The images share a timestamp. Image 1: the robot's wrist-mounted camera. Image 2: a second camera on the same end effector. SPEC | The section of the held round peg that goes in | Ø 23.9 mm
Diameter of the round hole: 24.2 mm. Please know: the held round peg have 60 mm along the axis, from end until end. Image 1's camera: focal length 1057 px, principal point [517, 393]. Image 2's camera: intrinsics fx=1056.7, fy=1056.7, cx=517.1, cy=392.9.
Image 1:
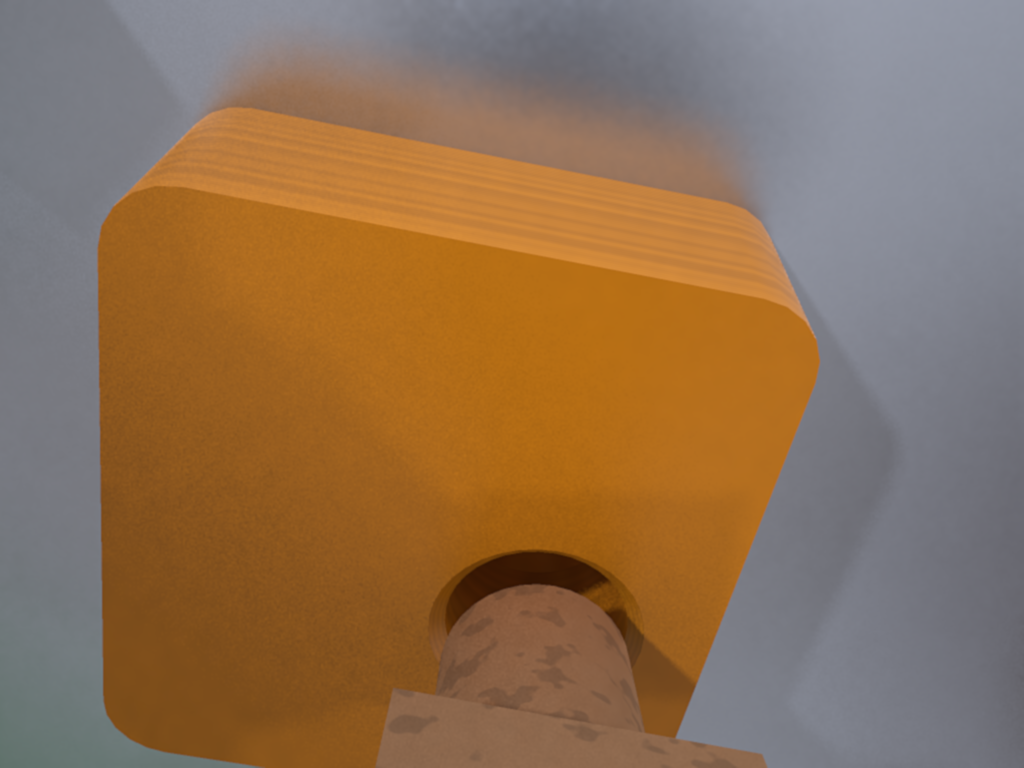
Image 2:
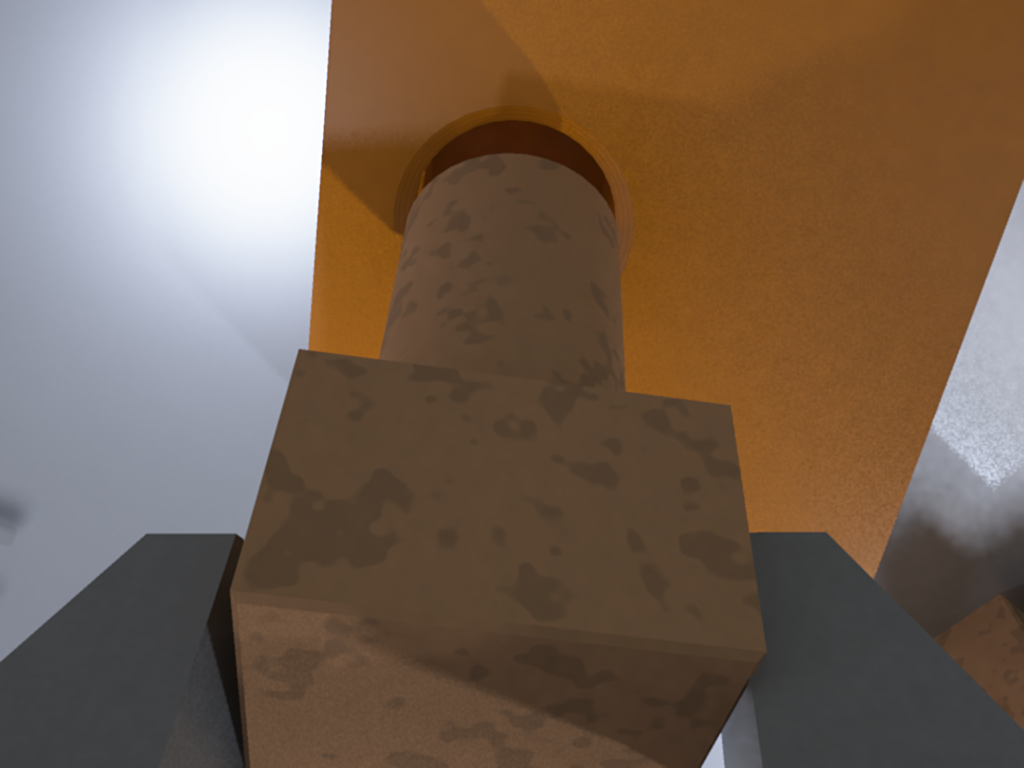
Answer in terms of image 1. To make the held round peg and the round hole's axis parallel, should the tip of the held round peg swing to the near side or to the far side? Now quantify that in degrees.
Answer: Near side, 17°
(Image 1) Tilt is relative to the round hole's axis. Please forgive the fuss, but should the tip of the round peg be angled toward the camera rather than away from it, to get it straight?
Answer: Yes
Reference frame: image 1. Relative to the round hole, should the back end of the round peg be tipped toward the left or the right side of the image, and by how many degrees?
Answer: Toward the left side, 2 degrees
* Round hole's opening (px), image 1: [535, 633]
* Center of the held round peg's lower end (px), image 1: [534, 673]
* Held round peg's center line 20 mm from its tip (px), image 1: [537, 765]
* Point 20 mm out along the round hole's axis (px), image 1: [532, 757]
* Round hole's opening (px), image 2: [513, 228]
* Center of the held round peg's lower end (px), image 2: [511, 247]
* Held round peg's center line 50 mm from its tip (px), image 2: [482, 633]
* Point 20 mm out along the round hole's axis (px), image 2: [507, 290]
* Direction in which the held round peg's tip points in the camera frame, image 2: [0.04, -0.70, 0.72]
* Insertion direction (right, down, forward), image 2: [0.03, -0.45, 0.89]
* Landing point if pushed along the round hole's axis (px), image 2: [513, 227]
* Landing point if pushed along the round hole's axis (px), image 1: [535, 634]
